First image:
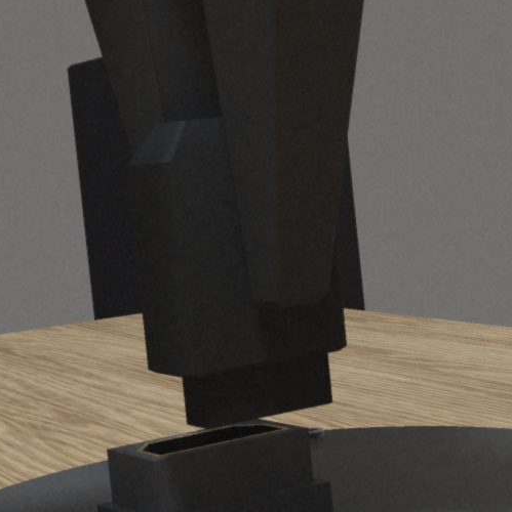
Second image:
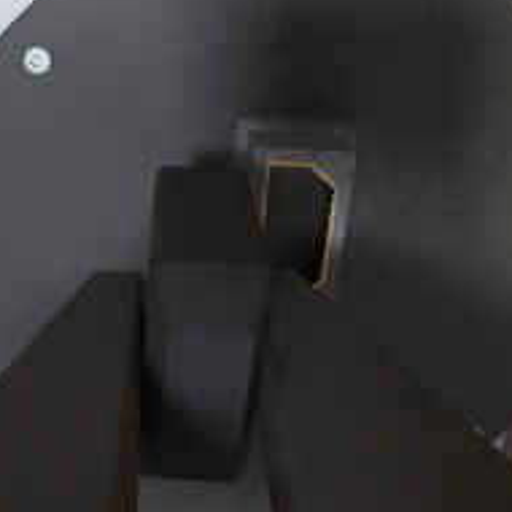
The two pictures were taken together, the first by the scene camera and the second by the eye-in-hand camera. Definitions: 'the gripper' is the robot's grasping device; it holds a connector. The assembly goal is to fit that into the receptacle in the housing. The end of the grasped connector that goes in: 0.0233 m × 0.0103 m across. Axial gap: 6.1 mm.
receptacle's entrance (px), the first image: [207, 438]
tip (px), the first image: [253, 412]
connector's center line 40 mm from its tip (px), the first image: [228, 161]
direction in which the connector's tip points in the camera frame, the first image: [0.10, 0.99, 0.05]
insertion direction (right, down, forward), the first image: [0.10, 0.99, 0.04]
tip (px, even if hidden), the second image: [192, 240]
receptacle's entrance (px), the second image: [295, 234]
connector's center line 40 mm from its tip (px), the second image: [201, 375]
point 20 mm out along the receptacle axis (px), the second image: [314, 288]
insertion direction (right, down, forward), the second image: [0.00, -0.20, 0.98]
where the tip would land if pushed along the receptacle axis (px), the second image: [191, 225]
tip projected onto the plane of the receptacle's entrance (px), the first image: [257, 450]
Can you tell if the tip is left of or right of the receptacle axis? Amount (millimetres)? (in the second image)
left, 16.3 mm
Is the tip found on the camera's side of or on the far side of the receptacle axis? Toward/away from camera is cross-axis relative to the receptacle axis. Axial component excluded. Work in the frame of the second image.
camera's side
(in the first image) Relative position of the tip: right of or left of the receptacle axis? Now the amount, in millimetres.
right, 8.0 mm
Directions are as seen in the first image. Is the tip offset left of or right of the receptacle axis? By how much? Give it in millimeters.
right, 8.0 mm
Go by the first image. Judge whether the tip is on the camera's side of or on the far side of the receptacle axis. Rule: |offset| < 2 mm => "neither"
camera's side
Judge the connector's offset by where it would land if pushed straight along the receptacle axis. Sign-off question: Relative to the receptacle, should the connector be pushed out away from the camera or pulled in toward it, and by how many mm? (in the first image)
Out away from the camera, 15.4 mm
